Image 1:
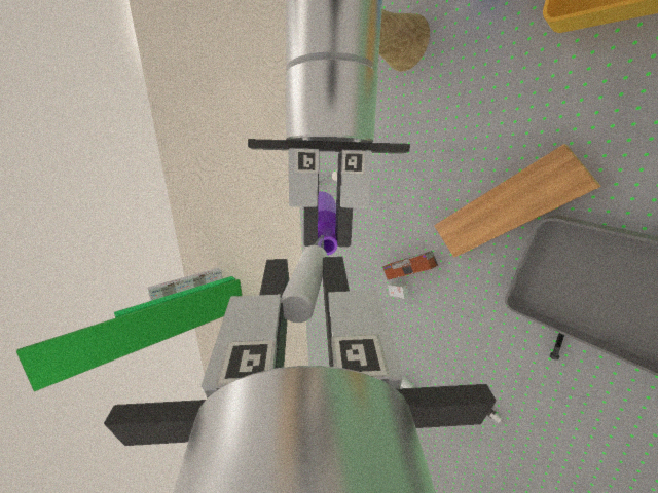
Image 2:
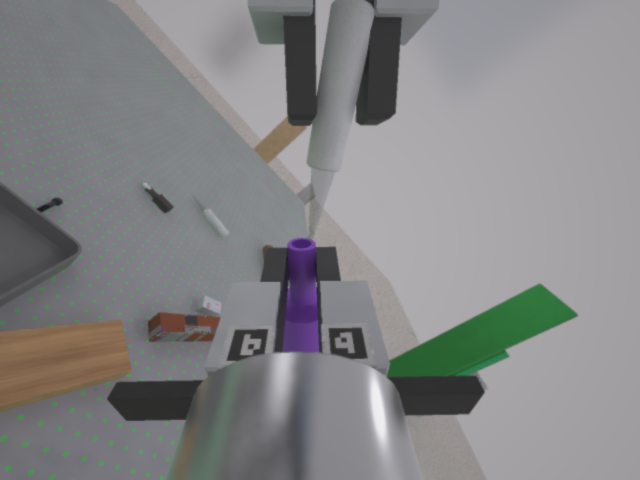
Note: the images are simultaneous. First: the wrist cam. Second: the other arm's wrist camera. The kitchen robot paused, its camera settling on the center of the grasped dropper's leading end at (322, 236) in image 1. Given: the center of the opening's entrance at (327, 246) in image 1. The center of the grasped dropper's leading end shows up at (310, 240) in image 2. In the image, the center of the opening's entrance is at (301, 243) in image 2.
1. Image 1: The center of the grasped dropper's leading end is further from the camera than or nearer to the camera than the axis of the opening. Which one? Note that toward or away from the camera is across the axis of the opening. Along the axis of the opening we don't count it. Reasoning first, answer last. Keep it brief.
Image 1: tip at (322, 236), opening at (327, 246)
Image 2: tip at (310, 240), opening at (301, 243)
Let g be the gap along the axis, d the offset away from image 1's camera, and s the offset to the right in image 1
s ≈ -2.7 mm
In image 1 it looks -7.8 mm out along the axis: 0.39 g + 0.92 d + 0.01 s = -7.8
In image 2 it looks 1.5 mm out along the axis: 0.89 g + 0.45 d - 0.06 s = 1.5
Solving: g = 7.4 mm, d = -11.6 mm
Answer: Nearer

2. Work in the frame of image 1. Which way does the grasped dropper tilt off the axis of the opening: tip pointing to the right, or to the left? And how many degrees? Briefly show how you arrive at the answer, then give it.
Tip at (322, 236)
50 mm back along its center line: (311, 267)
If it were straight, that would be at (326, 267)
The difference has a component of 15.3 px to the left
At about 1.76 px/mm, that's 15.3 / 1.76 = 8.7 mm
Its tail end leans asin(8.7 / 50) = 10° that way, so its tip points to the right
Answer: 10° right

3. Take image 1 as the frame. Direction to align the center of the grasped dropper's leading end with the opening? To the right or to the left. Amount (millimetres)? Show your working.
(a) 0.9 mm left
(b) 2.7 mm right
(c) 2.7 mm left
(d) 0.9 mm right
Tip at (322, 236), opening at (327, 246)
Gap along the axis ≈ 7.3 mm
Pushed straight in, it lands at (322, 232)
Its miss has a component of 3.5 px to the left
Scale that way ≈ 1.3 px/mm
Offset = 3.5 / 1.3 = 2.7 mm
Answer: b

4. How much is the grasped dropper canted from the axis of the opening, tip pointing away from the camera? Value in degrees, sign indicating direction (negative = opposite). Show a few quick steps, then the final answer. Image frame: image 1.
Tip at (322, 236)
50 mm back along its center line: (311, 267)
If it were straight, that would be at (326, 267)
The difference has a component of 2.2 px nearer to the camera
At about 1.57 px/mm, that's 2.2 / 1.57 = 1.4 mm
Its tail end leans asin(1.4 / 50) = 2° that way, so its tip points further from the camera
Answer: 2
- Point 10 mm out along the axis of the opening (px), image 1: (328, 251)
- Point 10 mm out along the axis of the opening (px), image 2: (301, 226)
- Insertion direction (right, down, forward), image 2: [0.01, 0.90, 0.44]
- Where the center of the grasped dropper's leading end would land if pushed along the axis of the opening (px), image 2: (310, 253)
